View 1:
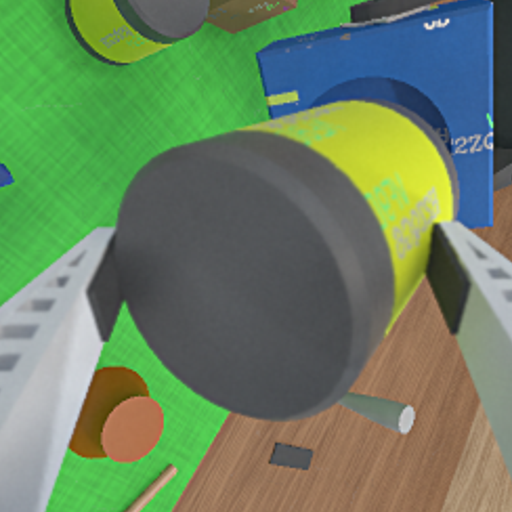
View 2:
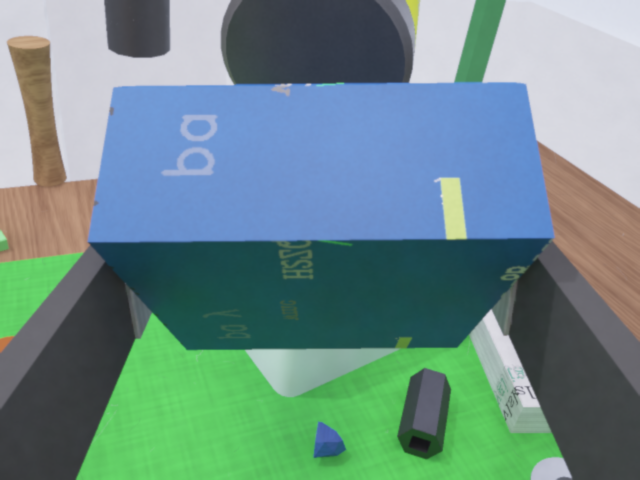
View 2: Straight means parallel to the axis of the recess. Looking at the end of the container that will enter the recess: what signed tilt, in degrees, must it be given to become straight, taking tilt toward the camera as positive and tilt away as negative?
-16.5°
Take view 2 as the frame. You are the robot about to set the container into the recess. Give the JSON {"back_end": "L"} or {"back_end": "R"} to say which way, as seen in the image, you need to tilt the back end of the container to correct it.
{"back_end": "L"}
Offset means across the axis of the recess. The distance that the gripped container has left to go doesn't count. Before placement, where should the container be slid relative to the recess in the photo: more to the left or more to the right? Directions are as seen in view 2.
It should be slid more to the left.
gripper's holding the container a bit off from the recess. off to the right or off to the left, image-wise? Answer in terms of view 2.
to the right
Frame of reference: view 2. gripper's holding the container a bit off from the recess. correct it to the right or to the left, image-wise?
to the left
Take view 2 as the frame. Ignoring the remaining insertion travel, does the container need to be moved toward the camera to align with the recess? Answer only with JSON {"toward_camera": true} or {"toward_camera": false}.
{"toward_camera": false}
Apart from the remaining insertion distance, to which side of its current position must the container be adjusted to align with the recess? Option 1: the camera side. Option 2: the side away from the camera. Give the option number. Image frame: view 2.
2
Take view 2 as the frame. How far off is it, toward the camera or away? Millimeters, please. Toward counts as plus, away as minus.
+0.8 mm
